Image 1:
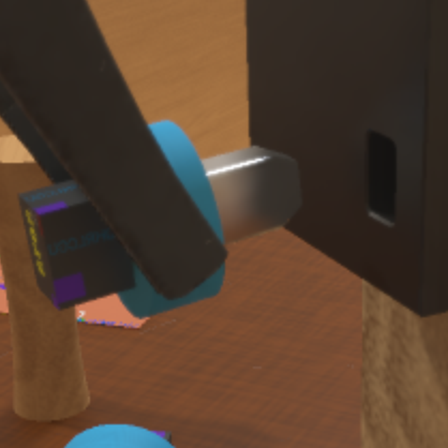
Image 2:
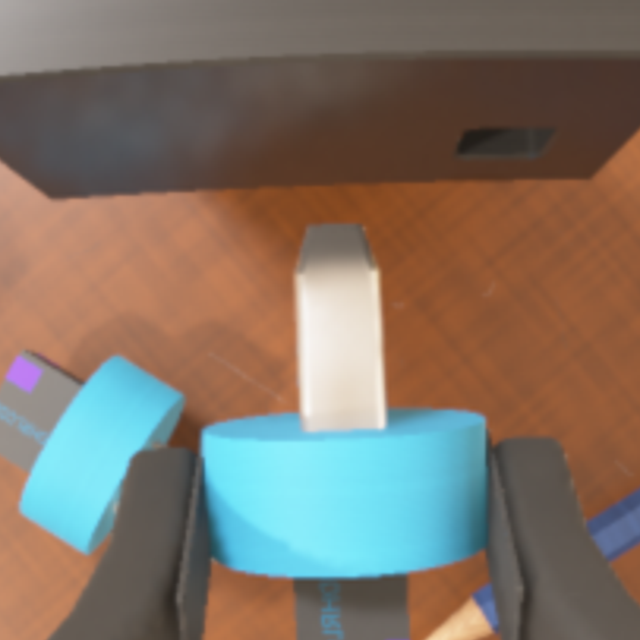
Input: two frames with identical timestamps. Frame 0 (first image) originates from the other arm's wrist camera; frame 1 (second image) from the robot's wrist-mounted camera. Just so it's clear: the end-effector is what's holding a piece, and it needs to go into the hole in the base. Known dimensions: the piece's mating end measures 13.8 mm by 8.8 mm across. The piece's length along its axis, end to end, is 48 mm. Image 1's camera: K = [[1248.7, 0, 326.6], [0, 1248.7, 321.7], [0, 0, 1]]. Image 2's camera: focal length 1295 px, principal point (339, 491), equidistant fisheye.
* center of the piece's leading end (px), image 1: (292, 180)
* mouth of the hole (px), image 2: (505, 144)
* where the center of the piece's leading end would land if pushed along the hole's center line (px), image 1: (329, 174)
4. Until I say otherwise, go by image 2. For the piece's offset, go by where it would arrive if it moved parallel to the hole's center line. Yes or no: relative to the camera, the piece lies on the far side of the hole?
Yes
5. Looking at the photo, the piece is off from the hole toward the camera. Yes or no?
No
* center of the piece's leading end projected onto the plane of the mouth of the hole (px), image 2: (332, 157)
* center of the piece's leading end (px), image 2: (334, 226)
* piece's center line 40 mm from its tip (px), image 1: (81, 240)
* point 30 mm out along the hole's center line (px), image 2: (517, 434)
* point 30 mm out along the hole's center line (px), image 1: (217, 205)
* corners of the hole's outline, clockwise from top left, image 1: (366, 130), (395, 143), (393, 226), (365, 210)
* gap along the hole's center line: 7.4 mm
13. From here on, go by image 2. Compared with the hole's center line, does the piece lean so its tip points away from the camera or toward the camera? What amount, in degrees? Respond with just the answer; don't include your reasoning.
toward, 6 deg
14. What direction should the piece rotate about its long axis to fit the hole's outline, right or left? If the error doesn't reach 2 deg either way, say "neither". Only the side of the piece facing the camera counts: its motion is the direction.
neither
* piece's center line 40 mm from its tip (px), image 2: (351, 598)
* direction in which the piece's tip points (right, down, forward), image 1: [0.87, -0.29, 0.40]
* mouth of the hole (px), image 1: (380, 177)
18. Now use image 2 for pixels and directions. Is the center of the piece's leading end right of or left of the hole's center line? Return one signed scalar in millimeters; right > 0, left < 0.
-18.1
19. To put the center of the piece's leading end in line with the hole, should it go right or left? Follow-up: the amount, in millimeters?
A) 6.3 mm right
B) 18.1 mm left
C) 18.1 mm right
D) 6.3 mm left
C
